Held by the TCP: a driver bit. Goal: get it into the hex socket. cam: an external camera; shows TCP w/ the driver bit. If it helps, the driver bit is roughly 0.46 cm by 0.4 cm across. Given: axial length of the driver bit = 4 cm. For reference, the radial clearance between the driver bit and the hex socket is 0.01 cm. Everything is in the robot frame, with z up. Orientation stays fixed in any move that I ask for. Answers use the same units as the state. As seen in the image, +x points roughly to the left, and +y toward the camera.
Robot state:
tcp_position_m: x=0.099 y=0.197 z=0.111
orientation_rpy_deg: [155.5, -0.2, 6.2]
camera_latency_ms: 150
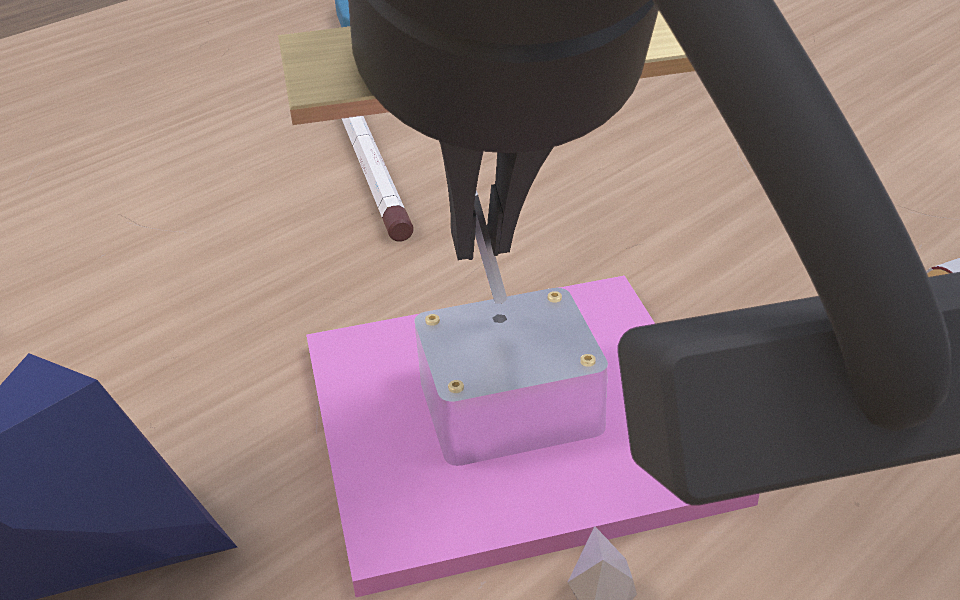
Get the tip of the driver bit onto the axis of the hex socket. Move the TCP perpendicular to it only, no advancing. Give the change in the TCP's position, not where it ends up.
x=0.000 y=-0.003 z=0.000
